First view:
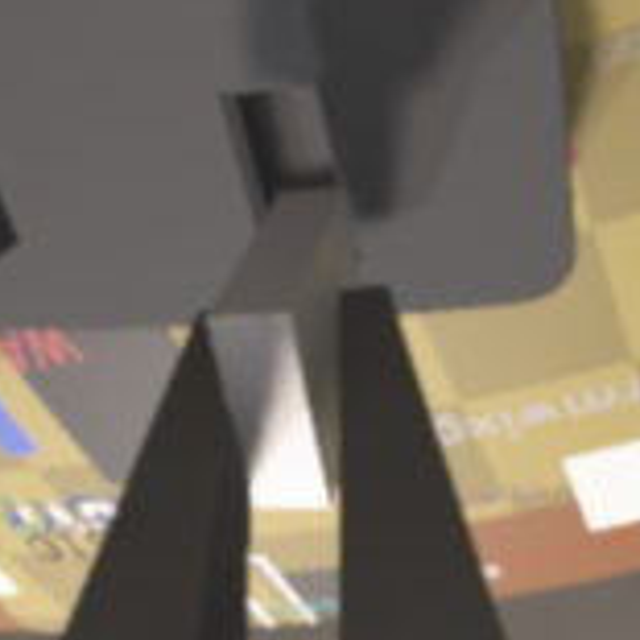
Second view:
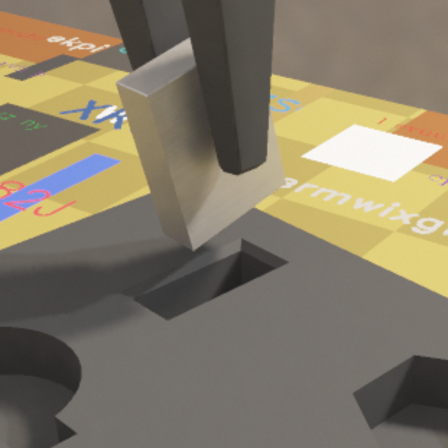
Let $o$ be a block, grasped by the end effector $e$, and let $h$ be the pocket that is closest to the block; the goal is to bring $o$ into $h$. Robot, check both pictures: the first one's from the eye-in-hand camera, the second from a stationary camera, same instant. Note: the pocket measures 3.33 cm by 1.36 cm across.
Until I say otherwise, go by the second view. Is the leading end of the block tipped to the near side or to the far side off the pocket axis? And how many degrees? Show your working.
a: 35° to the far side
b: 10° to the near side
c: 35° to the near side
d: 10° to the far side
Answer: If it were straight, the block would be seen about 64° from end-on
It's seen about 54° from end-on
Its tail end leans 64 - 54 = 10° to the near side, so its leading end points to the far side
So: d
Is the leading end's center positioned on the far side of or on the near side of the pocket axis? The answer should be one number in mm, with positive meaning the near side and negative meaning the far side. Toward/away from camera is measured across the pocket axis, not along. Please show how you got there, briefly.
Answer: The second view: leading end at [226, 209], pocket at [206, 276]
The first view: leading end at [327, 273], pocket at [293, 180]
Let g be the gap along the axis, d the offset away from the second view's camera, and s the offset to the right in the second view
s ≈ 5.6 mm
In the second view it looks 15.7 mm out along the axis: 0.87 g + 0.5 d - 0.01 s = 15.7
In the first view it looks 8.9 mm across the axis (right is positive): 0.96 d - 0.28 s = 8.9
Solving: g = 11.8 mm, d = 10.9 mm
So: -10.9
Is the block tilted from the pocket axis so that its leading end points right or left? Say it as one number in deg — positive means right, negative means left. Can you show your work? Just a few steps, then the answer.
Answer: Leading end at [226, 209]
30 mm back along its center line: [197, 100]
If it were straight, that would be at [219, 87]
The difference has a component of 22.9 px left
At about 4.57 px/mm, that's 22.9 / 4.57 = 5.0 mm
Its tail end leans asin(5.0 / 30) = 10° that way, so its leading end points right
So: 10
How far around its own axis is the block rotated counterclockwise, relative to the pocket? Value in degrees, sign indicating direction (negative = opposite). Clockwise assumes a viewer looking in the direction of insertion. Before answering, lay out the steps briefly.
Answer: Across its leading end, its midline runs from [178, 243] to [271, 177]
Matched to the pocket, that would run from [178, 243] to [271, 177]
So it's rolled about 0°
So: 0
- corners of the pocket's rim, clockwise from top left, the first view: [231, 99], [313, 90], [350, 252], [275, 258]
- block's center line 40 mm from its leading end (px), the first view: [272, 414]
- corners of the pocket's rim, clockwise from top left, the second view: [131, 292], [240, 243], [278, 262], [168, 314]
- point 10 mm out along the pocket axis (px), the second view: [204, 239]
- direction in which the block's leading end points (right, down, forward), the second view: [0.13, 0.71, 0.69]
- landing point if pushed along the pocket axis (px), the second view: [228, 253]
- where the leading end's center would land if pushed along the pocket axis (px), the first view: [334, 229]
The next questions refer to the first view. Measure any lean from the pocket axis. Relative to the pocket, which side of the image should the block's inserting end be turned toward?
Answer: Left
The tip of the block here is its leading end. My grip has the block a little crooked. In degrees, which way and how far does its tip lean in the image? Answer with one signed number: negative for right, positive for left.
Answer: -6°
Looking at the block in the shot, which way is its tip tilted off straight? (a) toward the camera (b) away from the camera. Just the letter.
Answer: b
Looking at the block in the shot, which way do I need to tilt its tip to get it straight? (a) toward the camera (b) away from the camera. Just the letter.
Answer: a
